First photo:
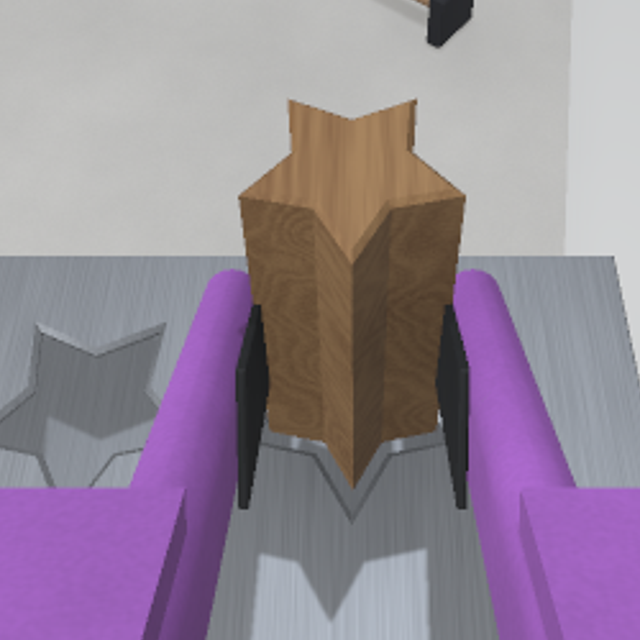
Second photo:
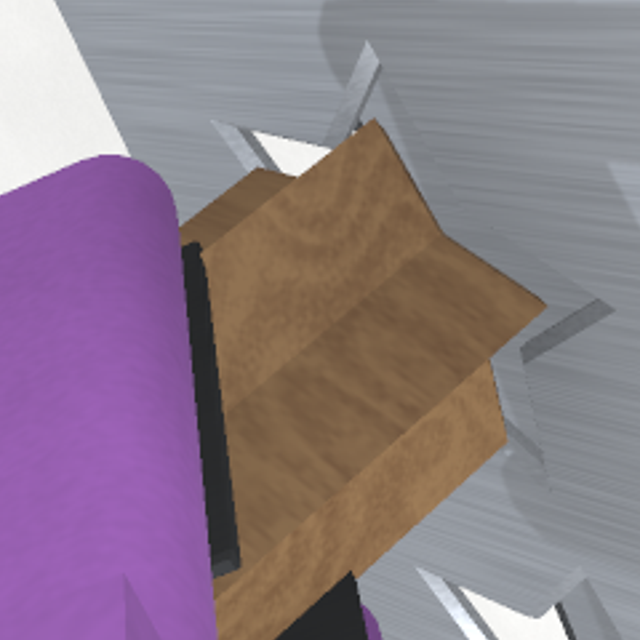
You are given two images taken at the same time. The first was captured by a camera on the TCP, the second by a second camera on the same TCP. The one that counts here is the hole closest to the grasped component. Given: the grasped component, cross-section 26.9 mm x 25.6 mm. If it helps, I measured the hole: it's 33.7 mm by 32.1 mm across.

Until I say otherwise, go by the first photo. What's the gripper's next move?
It's lined up and straight, so push it straight in.
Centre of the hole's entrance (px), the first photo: (352, 405)
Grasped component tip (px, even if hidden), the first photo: (353, 408)
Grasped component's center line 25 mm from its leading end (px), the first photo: (352, 329)
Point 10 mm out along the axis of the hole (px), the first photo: (352, 376)
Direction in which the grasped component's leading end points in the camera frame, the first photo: [0.00, 0.68, 0.73]
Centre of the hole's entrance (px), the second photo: (405, 272)
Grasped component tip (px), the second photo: (409, 273)
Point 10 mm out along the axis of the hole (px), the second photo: (308, 354)
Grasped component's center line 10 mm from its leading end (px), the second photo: (310, 355)
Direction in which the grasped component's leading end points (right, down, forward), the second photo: [0.72, -0.60, 0.36]
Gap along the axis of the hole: 0 mm
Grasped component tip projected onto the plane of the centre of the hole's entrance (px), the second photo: (410, 271)
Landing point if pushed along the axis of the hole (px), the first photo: (353, 409)

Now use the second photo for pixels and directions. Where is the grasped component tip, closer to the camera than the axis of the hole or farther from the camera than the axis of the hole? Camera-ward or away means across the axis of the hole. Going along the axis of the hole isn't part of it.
Closer

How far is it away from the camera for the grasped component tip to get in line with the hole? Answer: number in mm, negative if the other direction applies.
+1
